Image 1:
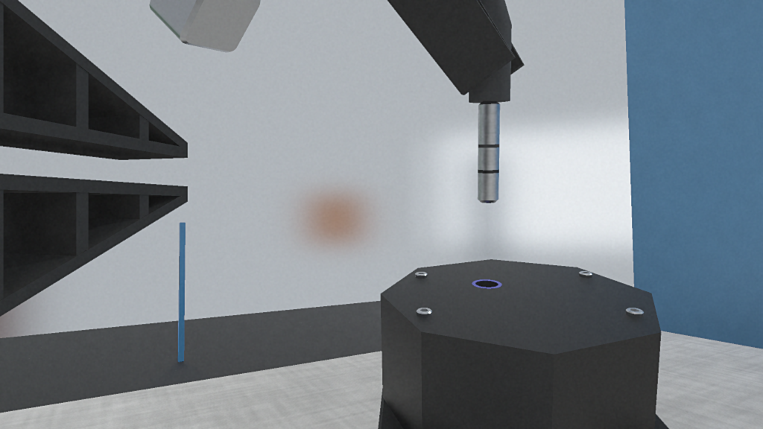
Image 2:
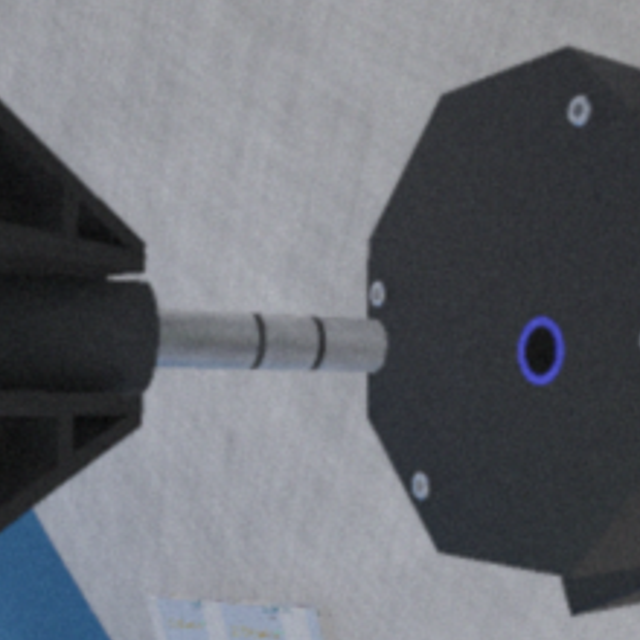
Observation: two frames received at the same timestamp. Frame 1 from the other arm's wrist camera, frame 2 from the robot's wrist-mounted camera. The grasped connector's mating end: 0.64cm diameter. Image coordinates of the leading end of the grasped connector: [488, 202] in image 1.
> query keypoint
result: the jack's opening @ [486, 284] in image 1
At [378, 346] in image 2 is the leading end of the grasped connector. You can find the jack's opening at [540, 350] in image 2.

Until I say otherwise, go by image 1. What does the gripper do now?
It's lined up and straight, so guide it straight in.

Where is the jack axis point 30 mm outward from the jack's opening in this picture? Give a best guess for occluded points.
[488, 188]

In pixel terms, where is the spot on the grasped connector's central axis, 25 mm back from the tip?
[489, 118]

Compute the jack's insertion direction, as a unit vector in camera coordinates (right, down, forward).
[0.02, 0.99, 0.15]

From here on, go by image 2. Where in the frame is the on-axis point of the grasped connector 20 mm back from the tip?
[226, 340]

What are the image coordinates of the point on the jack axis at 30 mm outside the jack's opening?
[348, 342]

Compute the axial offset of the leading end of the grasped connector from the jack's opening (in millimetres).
25.7 mm

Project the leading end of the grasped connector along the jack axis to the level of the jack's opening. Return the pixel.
[540, 353]

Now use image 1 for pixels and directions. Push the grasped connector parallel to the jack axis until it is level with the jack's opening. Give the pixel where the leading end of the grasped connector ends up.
[487, 283]
